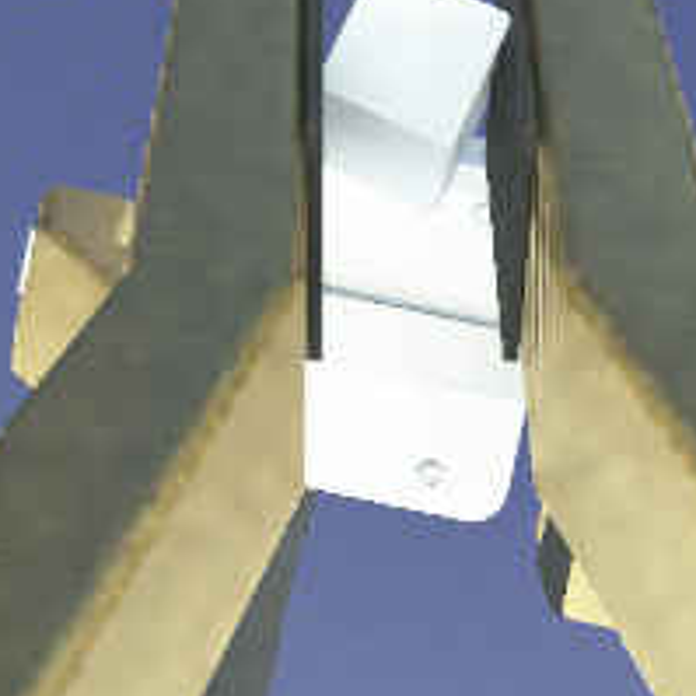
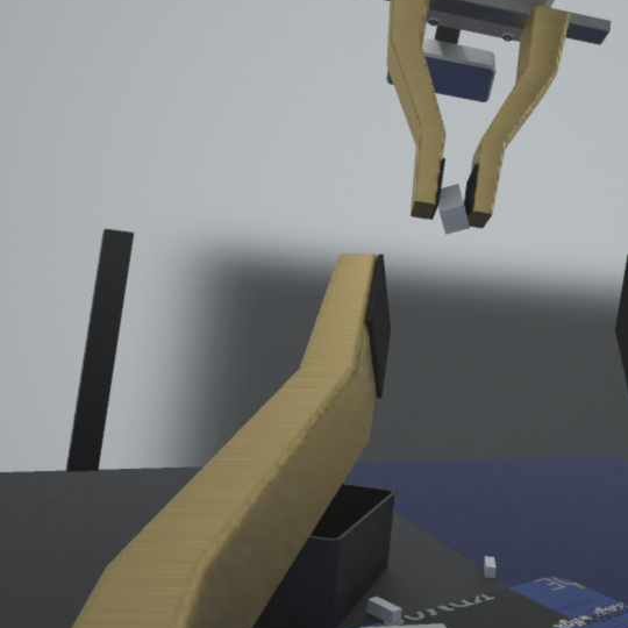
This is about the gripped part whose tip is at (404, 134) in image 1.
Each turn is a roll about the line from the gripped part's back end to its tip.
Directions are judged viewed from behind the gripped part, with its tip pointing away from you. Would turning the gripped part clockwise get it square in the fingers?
No
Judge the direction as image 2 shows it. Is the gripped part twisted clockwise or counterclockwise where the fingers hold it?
Counterclockwise
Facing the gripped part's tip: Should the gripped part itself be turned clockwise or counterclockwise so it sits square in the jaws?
Clockwise
